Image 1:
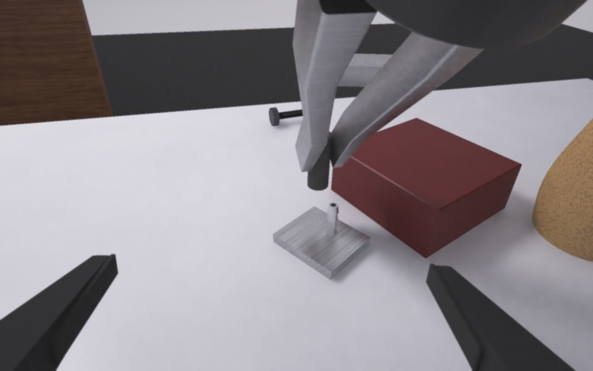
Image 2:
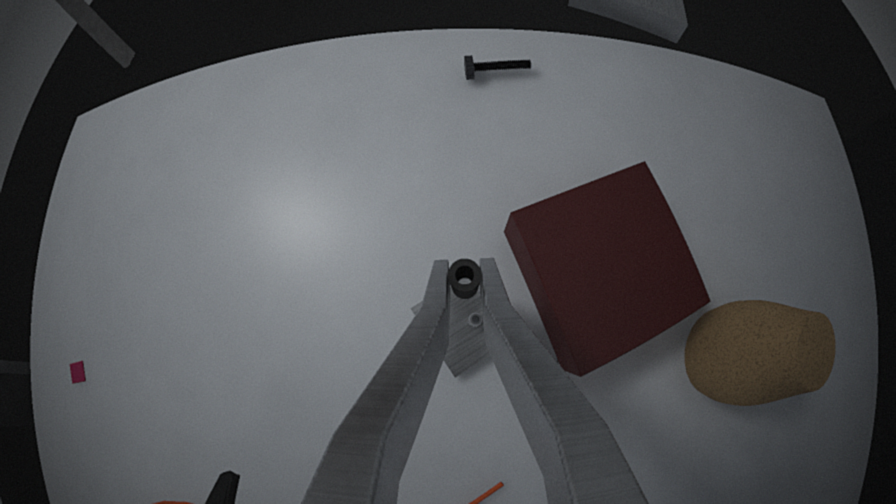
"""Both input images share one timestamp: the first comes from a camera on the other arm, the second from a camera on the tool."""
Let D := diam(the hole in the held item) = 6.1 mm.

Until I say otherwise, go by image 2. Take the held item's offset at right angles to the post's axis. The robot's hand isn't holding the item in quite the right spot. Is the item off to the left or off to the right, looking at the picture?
It's off to the left.
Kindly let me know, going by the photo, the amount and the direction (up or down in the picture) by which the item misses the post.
Up, 13.0 mm
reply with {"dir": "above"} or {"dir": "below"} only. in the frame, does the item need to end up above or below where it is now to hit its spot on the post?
{"dir": "below"}
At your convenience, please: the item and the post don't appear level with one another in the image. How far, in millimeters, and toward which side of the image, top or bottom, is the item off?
Toward the top, 13.0 mm
